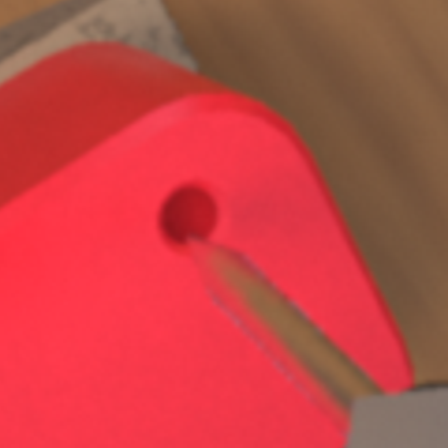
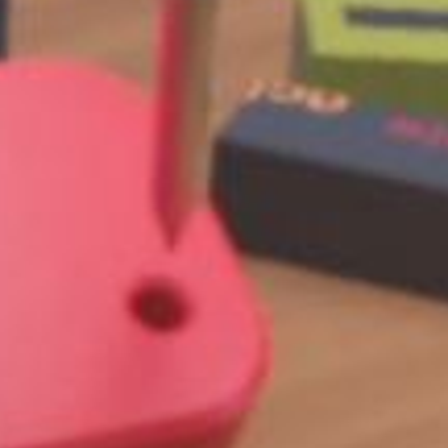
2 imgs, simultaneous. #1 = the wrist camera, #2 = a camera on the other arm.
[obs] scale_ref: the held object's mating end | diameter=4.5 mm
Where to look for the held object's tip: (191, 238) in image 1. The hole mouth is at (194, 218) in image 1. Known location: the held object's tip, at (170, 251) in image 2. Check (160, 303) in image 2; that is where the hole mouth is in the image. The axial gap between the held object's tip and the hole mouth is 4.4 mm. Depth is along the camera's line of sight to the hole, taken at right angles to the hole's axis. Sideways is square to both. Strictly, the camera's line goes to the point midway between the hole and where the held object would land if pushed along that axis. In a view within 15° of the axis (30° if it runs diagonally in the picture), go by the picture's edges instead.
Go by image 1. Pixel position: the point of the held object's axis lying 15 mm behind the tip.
(272, 320)
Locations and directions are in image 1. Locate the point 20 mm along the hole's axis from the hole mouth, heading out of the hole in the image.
(304, 284)
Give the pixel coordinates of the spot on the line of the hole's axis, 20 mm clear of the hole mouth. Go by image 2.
(214, 150)
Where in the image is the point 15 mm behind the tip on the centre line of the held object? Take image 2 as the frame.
(179, 128)
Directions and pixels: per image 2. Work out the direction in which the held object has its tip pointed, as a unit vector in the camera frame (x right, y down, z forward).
[-0.06, 0.68, 0.73]
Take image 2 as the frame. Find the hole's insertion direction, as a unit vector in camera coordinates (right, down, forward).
[-0.23, 0.65, 0.73]
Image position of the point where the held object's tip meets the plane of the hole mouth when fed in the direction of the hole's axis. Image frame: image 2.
(159, 282)
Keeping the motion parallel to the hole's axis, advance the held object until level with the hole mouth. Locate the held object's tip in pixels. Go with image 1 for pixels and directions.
(169, 224)
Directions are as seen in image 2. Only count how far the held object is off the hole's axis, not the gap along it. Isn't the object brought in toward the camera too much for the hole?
No
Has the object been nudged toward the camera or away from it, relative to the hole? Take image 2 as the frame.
Away from it
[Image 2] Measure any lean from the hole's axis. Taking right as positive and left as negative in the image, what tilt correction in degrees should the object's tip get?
-10°
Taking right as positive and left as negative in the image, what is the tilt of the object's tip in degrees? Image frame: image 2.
10°
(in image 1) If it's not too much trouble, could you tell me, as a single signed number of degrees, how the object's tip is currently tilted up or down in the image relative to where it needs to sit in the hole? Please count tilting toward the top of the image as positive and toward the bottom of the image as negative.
+8°
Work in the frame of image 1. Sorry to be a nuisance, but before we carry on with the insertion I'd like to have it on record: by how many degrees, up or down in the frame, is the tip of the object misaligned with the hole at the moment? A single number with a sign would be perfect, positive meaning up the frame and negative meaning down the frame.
+8°
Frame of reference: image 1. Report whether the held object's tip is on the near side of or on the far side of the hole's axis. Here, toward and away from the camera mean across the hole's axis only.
near side
